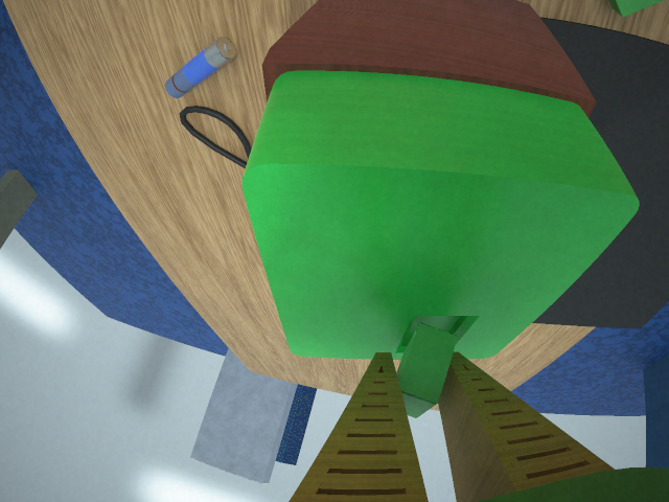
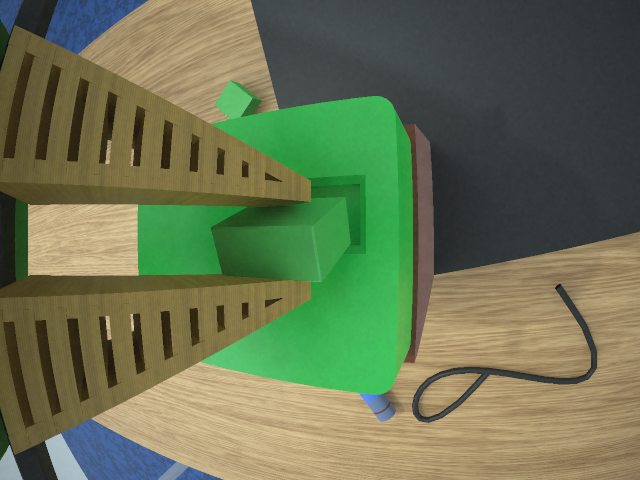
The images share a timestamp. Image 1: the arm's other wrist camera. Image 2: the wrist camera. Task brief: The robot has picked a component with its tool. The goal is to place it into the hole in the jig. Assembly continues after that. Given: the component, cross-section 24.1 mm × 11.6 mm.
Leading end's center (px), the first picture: (429,343)
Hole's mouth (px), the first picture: (433,336)
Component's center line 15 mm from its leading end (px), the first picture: (414,387)
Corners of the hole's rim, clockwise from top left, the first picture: (418,318), (471,318), (444,351), (401,351)
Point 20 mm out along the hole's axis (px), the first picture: (437,399)
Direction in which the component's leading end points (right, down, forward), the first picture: [0.40, -0.75, 0.53]
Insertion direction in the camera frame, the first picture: [0.04, -0.82, 0.57]
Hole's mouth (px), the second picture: (305,215)
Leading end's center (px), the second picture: (302,220)
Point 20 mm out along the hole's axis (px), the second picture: (266,210)
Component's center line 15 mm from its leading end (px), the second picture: (275,243)
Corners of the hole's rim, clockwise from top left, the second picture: (259,189), (357,182), (358,246), (259,245)
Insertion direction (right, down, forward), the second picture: [0.37, -0.01, 0.93]
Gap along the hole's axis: 2.2 mm
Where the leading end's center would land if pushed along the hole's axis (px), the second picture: (306,221)
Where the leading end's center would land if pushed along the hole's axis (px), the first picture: (428,337)
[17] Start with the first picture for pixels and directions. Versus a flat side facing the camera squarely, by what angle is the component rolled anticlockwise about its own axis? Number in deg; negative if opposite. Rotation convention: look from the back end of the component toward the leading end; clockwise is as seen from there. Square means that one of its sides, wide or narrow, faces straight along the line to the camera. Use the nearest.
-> -7
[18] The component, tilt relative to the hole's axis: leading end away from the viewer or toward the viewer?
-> Away
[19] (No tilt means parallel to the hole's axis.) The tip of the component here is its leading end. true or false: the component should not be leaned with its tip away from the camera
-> true
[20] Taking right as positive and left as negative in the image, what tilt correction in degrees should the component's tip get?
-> -20°
